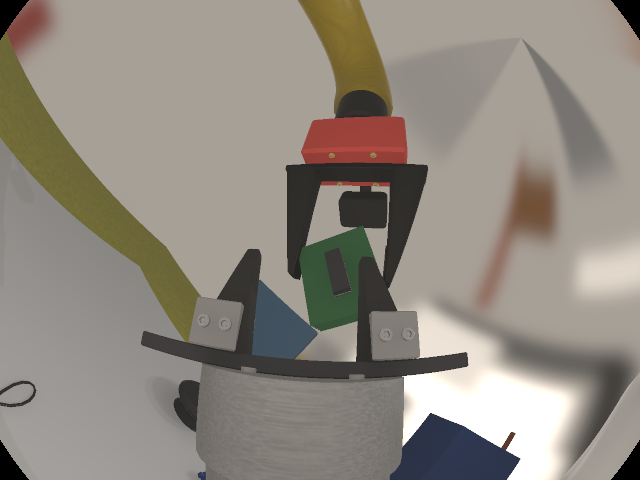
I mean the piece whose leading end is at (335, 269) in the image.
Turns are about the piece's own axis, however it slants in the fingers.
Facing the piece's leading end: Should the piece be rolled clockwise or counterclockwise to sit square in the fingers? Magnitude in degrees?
23.2° clockwise
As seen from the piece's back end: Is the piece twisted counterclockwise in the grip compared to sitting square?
No
